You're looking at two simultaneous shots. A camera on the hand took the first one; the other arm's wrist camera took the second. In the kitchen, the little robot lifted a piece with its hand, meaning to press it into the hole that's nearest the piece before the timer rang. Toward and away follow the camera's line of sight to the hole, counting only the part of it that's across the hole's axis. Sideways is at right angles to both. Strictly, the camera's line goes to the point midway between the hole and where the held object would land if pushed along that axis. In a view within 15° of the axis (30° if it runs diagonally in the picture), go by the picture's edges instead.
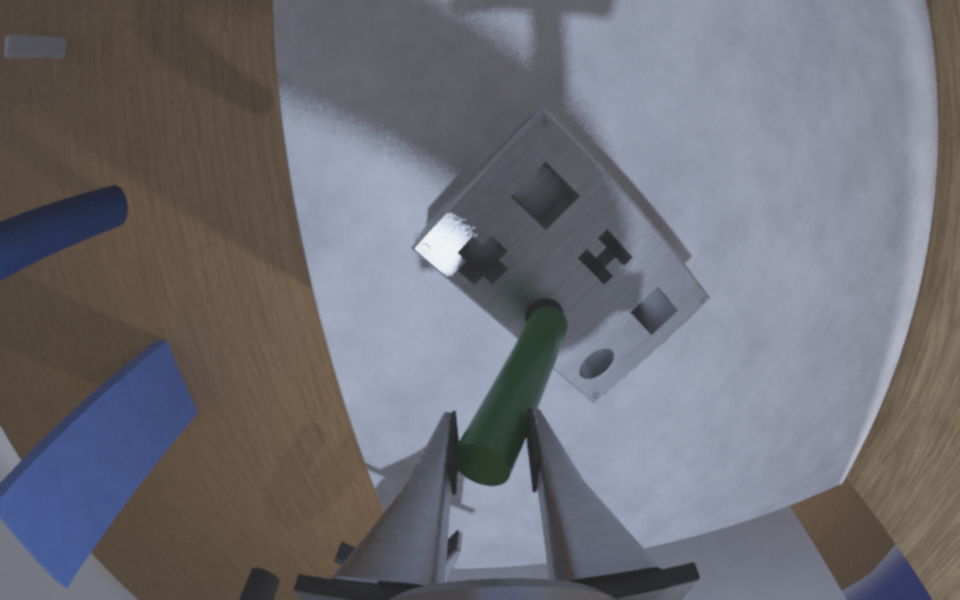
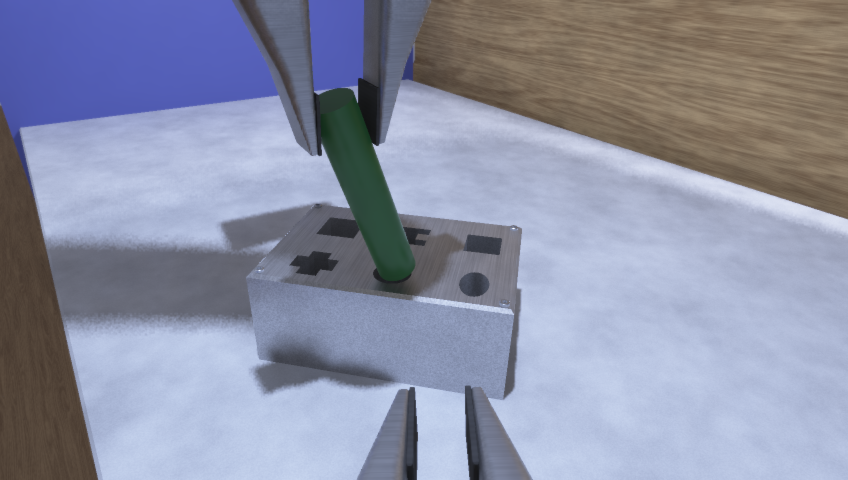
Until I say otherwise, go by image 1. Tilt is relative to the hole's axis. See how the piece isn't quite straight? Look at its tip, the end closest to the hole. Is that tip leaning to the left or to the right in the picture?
Right
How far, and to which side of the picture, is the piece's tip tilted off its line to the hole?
21° to the right
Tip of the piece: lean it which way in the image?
Left
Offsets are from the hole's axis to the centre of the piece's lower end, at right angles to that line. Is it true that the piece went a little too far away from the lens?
Yes
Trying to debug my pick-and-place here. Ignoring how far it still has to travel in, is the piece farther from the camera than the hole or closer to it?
Farther
